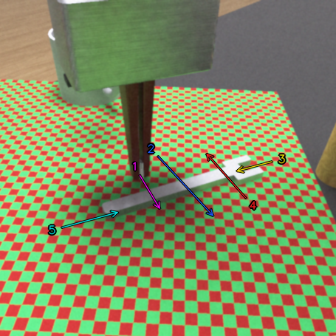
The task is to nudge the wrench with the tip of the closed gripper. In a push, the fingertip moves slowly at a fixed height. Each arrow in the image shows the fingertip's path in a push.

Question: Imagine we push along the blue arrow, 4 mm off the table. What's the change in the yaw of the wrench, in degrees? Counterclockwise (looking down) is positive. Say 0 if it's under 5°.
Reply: 27
